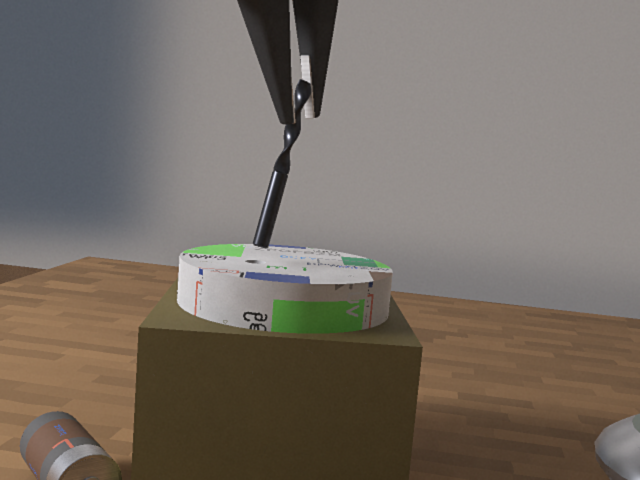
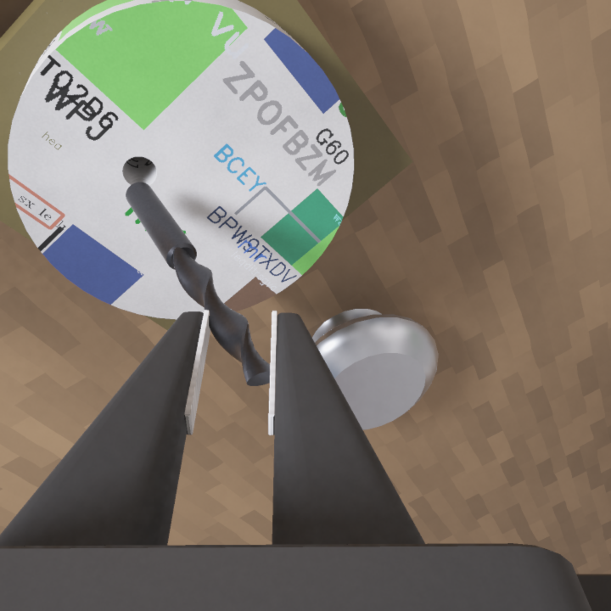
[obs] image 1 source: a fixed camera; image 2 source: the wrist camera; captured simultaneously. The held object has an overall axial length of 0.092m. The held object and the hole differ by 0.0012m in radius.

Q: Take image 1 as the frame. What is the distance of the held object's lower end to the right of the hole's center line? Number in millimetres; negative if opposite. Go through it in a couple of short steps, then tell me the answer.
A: Leading end at x=259, y=247, hole at x=255, y=261
Gap along the axis ≈ 8.6 mm
Pushed straight in, it lands at x=258, y=263
Its miss has a component of 3.4 px to the right
Scale that way ≈ 1.88 px/mm
Offset = 3.4 / 1.88 = 1.8 mm
So: 1.8

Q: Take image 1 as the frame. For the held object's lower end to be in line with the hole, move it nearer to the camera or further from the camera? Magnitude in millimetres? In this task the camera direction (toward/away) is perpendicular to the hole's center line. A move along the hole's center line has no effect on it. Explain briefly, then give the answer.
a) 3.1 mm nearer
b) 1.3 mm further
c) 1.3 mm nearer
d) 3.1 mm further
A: Image 1: leading end at x=259, y=247, hole at x=255, y=261
Image 2: leading end at x=138, y=193, hole at x=139, y=172
Let g be the gap along the axis, d the offset away from image 1's camera, and s the offset to the right in image 1
s ≈ 1.8 mm
In image 1 it looks 8.0 mm out along the axis: 0.98 g + 0.17 d = 8.0
In image 2 it looks 6.7 mm out along the axis: 0.4 g - 0.68 d + 0.61 s = 6.7
Solving: g = 8.7 mm, d = -3.1 mm
So: d

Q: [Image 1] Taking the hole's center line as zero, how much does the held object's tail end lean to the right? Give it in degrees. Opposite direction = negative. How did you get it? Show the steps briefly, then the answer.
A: Leading end at x=259, y=247
50 mm back along its center line: x=285, y=156
If it were straight, that would be at x=266, y=152
The difference has a component of 18.7 px to the right
At about 1.9 px/mm, that's 18.7 / 1.9 = 9.8 mm
Its tail end leans asin(9.8 / 50) = 11° that way, so its leading end points to the left
So: 11

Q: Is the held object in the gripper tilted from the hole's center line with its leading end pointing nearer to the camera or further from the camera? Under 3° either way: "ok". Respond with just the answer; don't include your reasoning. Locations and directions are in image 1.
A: Nearer
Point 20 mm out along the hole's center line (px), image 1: x=258, y=224
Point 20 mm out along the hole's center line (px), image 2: x=141, y=199
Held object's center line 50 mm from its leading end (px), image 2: x=194, y=274
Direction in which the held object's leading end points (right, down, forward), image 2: [-0.49, -0.56, 0.66]
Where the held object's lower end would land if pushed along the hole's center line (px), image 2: x=138, y=181

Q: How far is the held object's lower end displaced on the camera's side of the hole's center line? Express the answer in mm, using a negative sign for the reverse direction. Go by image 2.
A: -3.5
